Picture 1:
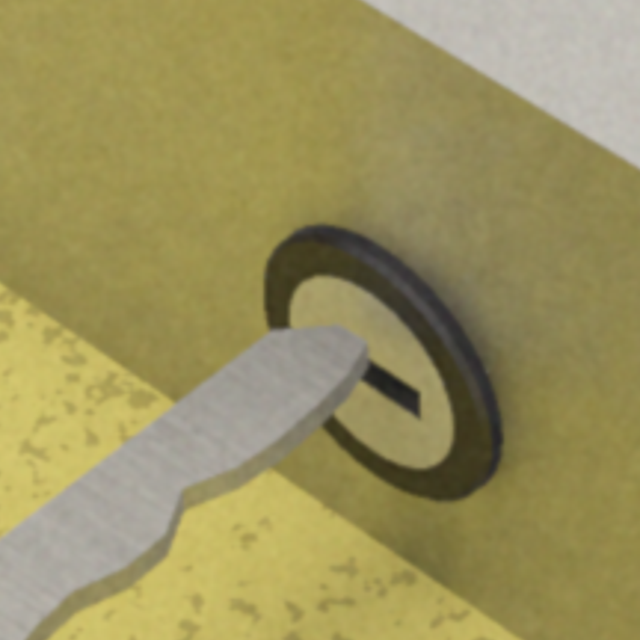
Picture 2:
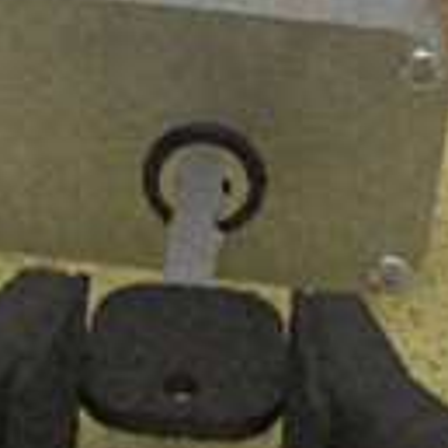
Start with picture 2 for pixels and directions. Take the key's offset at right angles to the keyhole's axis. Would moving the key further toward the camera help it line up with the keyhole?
No
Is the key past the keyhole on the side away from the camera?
No
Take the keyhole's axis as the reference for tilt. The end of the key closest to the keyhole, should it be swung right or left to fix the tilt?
It should be swung right.
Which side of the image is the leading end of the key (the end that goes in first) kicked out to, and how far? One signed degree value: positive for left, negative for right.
2°
